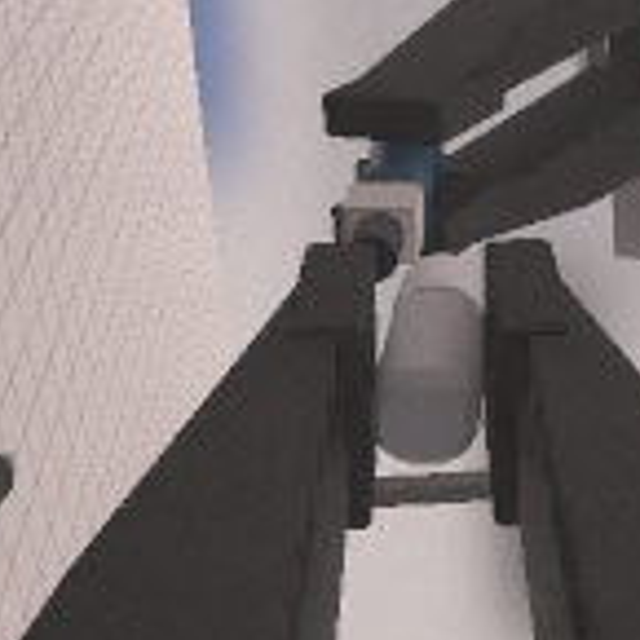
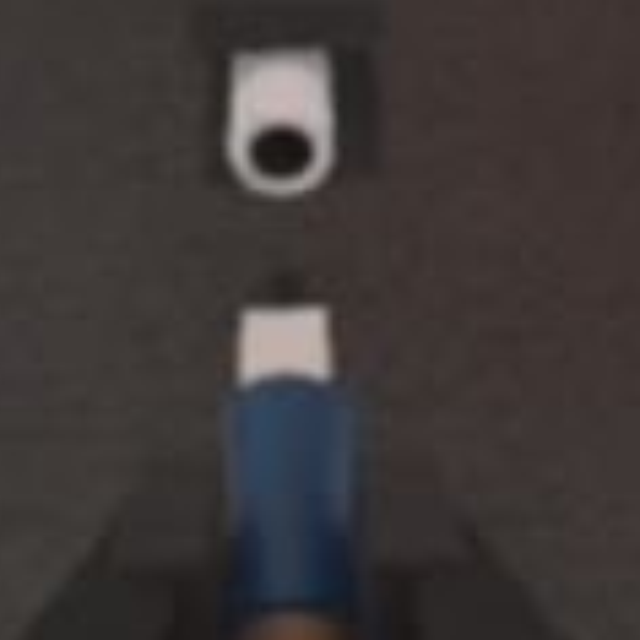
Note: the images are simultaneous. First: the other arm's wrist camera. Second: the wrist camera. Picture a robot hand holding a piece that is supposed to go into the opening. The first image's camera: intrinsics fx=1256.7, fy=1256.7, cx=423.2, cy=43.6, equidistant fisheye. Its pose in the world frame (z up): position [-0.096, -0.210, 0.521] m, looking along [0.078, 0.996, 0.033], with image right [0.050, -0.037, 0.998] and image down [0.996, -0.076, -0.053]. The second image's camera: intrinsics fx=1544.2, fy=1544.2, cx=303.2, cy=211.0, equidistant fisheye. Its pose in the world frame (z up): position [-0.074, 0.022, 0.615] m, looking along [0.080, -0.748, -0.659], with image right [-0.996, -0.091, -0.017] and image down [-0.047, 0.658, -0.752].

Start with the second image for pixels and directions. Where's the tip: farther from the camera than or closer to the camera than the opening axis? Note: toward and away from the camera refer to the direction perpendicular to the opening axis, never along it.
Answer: Farther
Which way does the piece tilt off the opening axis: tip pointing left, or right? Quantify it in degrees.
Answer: 0°
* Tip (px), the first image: (371, 259)
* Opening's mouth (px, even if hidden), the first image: (444, 295)
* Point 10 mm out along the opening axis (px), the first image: (450, 260)
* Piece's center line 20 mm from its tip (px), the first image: (390, 202)
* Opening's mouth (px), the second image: (281, 153)
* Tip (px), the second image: (286, 296)
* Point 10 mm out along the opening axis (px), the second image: (281, 214)
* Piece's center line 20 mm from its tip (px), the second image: (288, 448)
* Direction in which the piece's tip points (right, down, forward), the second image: [-0.02, -0.56, 0.83]
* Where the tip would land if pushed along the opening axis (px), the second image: (285, 231)
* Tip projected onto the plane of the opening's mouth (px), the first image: (359, 294)
